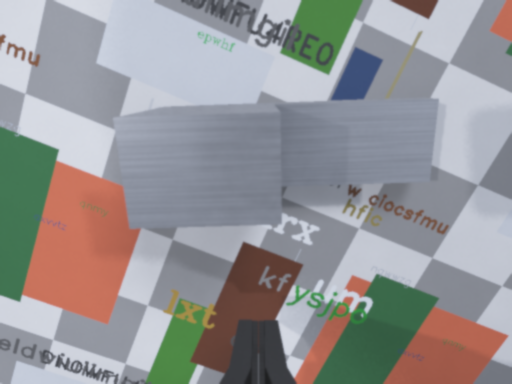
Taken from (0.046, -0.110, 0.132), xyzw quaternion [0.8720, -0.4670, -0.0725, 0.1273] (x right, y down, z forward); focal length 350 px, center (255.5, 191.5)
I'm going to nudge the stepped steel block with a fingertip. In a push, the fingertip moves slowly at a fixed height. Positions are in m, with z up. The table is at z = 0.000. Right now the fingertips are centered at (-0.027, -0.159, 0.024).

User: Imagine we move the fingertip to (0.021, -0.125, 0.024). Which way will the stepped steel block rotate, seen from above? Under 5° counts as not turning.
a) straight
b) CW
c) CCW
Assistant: a
